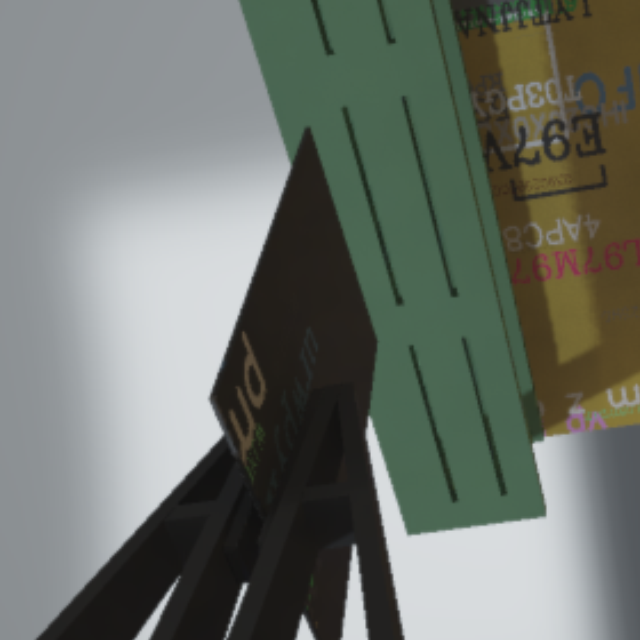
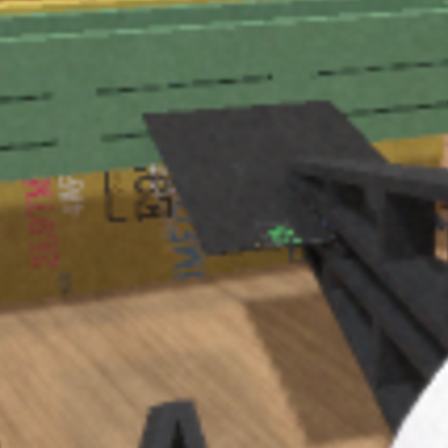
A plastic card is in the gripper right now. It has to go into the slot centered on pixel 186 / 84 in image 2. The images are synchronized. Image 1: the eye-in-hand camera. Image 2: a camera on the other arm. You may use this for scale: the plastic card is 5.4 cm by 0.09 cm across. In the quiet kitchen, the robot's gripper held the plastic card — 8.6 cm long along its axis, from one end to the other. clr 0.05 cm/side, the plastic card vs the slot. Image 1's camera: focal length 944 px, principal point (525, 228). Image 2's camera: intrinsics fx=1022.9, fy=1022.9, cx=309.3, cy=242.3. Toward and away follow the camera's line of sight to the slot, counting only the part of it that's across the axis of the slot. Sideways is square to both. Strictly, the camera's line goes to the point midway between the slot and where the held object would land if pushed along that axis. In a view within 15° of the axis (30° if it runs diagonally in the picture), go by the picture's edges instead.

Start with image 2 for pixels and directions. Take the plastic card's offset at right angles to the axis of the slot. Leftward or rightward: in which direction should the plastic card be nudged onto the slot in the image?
Leftward
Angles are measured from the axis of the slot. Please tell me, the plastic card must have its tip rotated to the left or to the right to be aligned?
To the left.
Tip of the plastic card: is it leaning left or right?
Right.
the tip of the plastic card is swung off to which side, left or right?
right
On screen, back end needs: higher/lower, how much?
Higher, 3°
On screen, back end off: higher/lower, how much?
Lower, 3°
